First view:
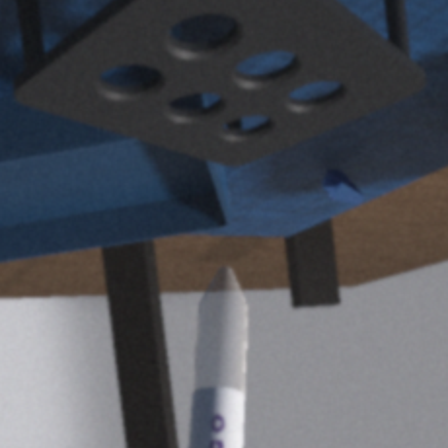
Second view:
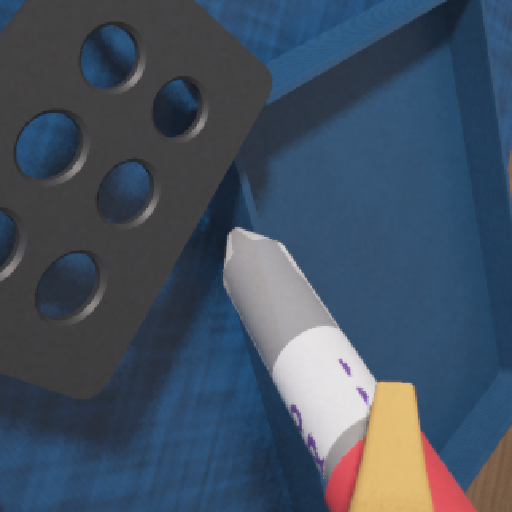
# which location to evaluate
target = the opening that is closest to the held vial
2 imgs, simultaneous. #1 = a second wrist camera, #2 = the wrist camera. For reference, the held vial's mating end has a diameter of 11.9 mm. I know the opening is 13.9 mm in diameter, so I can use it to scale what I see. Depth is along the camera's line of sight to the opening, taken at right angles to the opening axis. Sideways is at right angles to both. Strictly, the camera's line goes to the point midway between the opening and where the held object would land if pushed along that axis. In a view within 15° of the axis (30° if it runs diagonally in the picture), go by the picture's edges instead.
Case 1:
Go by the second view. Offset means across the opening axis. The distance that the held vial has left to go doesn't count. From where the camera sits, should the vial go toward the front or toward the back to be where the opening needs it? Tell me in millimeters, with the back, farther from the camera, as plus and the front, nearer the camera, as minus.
+4.2 mm
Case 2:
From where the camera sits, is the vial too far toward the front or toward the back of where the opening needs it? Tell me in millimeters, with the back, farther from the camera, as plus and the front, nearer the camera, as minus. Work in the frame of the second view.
-4.2 mm
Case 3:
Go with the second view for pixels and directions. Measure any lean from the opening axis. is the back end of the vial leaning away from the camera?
no
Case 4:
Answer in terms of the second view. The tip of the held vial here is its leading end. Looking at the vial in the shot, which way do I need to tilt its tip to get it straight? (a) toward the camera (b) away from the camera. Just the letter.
a
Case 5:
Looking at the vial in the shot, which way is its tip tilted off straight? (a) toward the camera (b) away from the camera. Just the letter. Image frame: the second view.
b
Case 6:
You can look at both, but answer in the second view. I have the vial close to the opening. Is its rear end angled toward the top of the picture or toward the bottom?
Bottom
